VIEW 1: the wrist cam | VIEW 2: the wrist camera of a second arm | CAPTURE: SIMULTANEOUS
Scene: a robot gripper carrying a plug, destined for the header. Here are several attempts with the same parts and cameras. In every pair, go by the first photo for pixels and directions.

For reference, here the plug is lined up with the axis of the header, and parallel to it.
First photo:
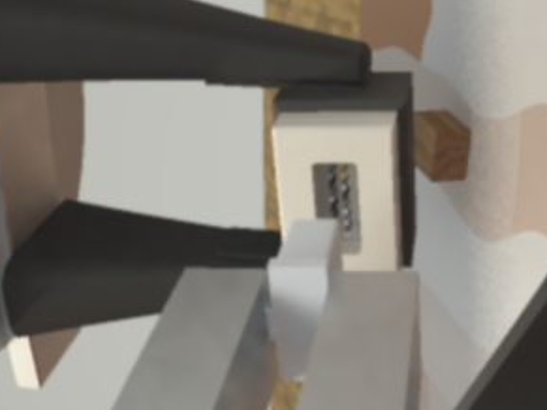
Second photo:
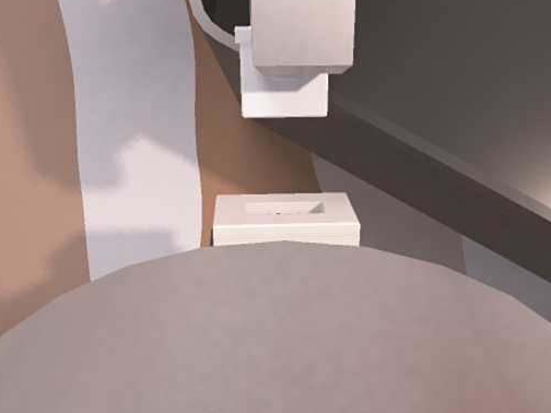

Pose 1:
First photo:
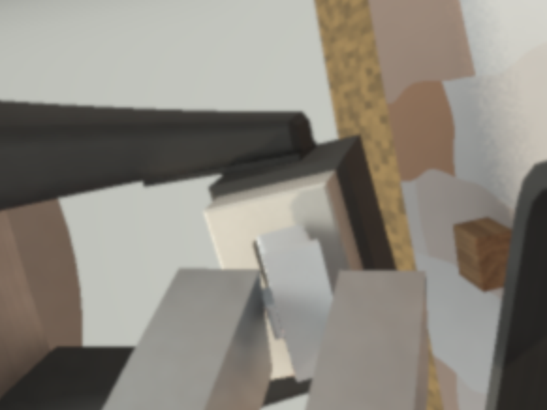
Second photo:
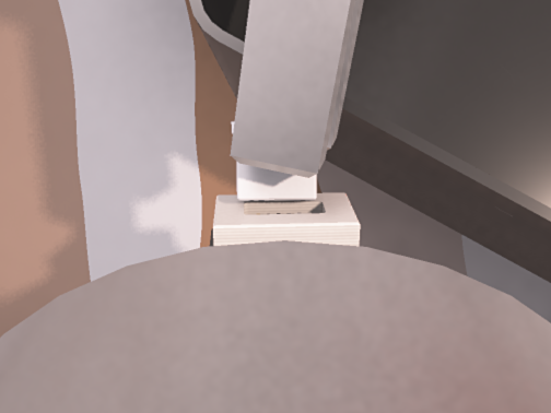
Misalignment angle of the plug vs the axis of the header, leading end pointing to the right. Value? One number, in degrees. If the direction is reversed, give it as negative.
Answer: -21

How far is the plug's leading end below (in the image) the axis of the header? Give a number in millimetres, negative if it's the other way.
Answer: -1.5

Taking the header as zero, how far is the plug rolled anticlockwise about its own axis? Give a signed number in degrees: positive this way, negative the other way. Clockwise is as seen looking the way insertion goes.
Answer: -3

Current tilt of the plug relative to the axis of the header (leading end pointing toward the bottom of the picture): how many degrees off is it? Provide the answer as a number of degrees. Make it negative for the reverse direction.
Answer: 4

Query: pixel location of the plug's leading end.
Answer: (292, 280)

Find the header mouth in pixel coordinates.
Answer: (290, 287)
